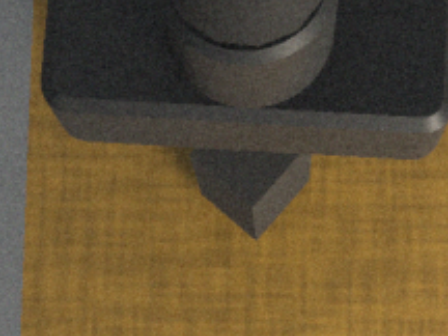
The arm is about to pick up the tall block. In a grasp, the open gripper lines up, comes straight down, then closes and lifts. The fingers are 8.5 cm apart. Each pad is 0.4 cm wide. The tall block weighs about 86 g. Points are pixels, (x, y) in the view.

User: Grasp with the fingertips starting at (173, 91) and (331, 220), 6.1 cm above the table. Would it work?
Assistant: Yes.
